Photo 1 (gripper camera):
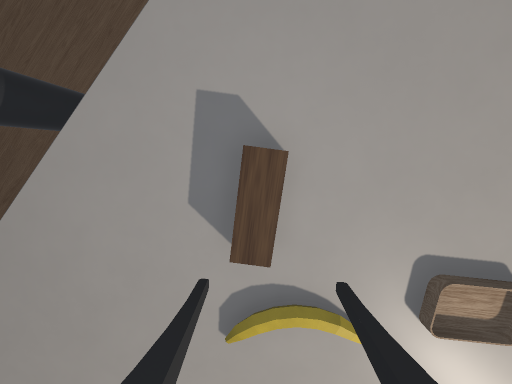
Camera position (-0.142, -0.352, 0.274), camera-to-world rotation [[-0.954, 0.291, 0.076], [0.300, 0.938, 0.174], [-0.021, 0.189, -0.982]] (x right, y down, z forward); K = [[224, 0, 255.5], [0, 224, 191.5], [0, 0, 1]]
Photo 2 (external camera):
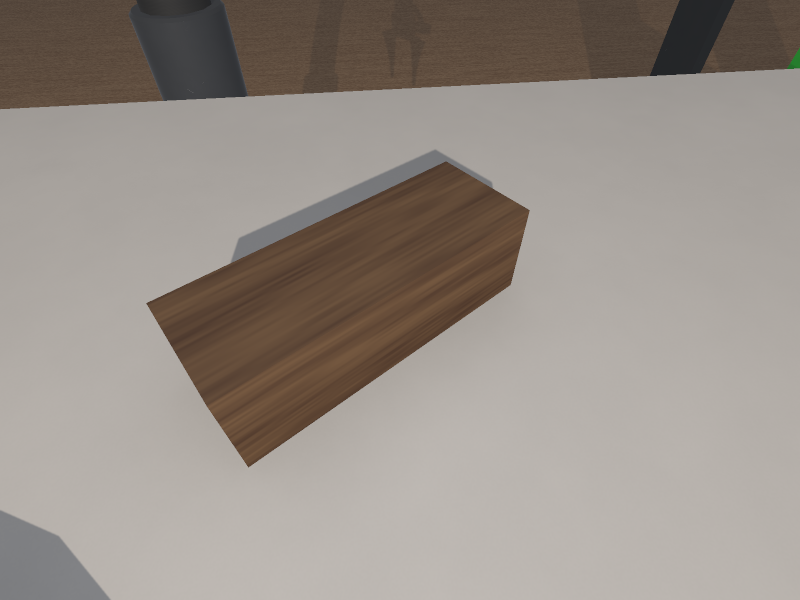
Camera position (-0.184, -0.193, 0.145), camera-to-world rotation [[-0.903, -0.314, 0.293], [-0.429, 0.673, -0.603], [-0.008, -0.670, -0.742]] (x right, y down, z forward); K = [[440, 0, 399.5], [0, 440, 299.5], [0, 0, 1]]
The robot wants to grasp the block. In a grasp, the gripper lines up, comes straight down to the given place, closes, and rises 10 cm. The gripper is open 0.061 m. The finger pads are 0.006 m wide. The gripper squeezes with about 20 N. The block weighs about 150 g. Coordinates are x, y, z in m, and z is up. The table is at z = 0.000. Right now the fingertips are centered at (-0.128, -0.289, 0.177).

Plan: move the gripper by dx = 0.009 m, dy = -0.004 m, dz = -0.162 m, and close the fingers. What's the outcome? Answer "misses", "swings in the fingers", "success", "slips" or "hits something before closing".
success

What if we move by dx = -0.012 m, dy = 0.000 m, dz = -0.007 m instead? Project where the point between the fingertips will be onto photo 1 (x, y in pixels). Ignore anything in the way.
(293, 270)
